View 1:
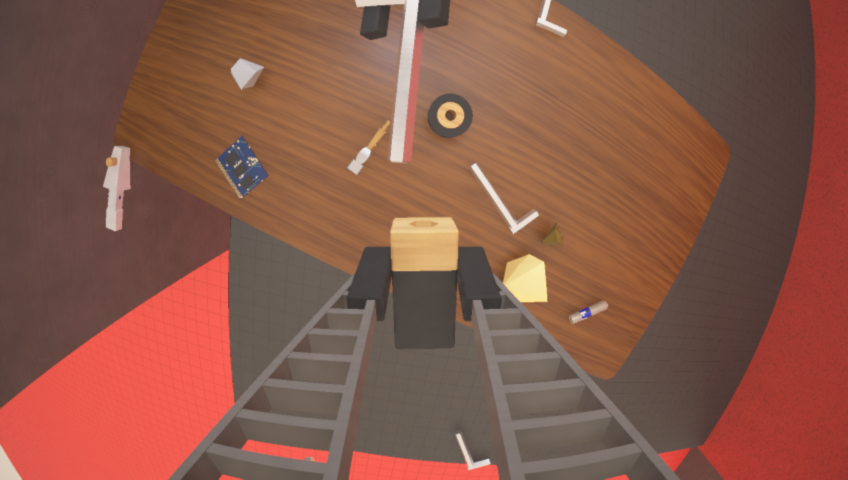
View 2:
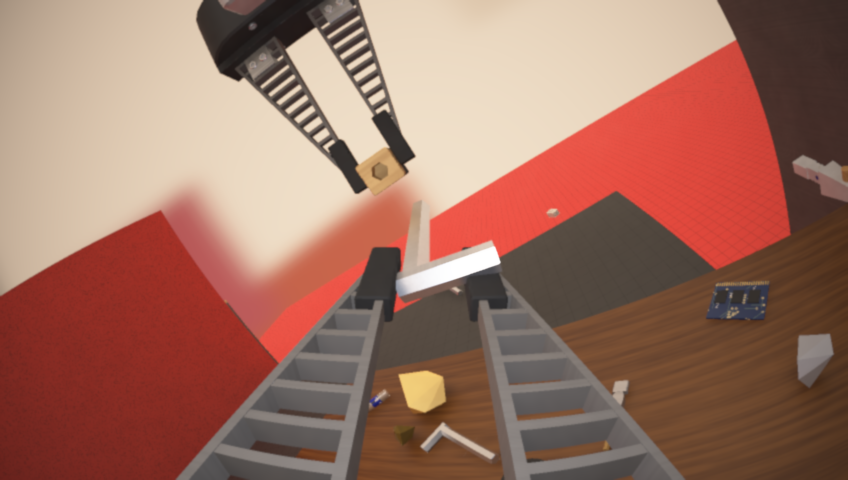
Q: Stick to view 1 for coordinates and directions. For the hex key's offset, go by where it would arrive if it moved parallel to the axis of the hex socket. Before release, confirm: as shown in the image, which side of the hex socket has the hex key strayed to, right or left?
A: Left
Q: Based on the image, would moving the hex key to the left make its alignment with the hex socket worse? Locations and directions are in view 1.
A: Yes
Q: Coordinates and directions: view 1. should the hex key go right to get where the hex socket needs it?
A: yes
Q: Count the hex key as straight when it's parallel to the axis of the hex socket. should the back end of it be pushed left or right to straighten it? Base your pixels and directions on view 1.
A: left
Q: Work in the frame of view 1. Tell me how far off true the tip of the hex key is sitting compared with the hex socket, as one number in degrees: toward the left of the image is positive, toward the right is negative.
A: 5°
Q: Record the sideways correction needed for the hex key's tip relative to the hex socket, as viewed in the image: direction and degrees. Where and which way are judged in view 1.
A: Right, 5°
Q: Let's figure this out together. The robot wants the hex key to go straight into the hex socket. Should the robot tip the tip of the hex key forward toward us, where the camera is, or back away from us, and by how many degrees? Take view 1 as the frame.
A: Back away from us, 8 degrees.
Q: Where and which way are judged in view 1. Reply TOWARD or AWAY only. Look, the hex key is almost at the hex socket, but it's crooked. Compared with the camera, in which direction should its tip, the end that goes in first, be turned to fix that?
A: AWAY
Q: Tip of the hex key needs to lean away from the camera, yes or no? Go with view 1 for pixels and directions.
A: Yes
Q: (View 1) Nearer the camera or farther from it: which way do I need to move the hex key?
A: Nearer the camera.
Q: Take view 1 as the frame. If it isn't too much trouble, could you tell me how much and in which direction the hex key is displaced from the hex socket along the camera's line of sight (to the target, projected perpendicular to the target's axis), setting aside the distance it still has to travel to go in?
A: 25.8 mm away from the camera
